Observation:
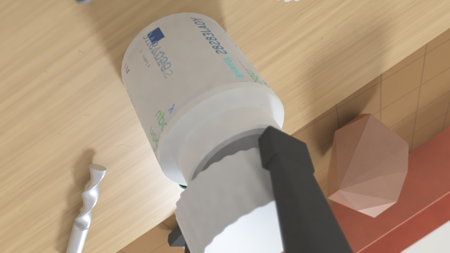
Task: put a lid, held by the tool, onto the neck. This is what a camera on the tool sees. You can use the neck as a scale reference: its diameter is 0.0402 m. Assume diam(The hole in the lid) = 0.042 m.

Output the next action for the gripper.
Shift the lid 0.68 cm right and 0.47 cm closer to the camera. Then guide it straight on.
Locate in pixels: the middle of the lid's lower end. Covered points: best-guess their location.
[233, 191]
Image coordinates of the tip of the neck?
[240, 166]
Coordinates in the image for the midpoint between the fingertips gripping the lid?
[241, 192]
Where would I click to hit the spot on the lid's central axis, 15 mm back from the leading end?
[252, 225]
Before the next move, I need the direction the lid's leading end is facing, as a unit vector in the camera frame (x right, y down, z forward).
[-0.42, -0.67, 0.61]
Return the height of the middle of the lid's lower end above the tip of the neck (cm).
0.45
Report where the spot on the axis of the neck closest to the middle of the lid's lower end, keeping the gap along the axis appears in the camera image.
[246, 176]
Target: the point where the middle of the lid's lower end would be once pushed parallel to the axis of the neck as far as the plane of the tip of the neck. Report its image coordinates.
[227, 181]
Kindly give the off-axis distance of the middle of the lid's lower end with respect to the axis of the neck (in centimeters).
0.83
